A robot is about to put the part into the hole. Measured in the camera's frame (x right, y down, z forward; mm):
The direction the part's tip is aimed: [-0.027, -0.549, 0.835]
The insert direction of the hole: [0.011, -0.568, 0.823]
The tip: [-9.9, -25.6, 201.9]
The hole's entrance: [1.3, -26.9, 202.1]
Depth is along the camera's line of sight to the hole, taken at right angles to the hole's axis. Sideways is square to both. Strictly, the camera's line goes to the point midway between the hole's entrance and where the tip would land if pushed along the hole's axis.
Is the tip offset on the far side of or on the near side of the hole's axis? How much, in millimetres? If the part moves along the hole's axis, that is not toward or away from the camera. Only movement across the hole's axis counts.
1.7 mm to the far side
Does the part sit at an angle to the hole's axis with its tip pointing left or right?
Left
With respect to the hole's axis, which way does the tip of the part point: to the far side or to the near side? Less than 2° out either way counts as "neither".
neither
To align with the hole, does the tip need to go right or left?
Right
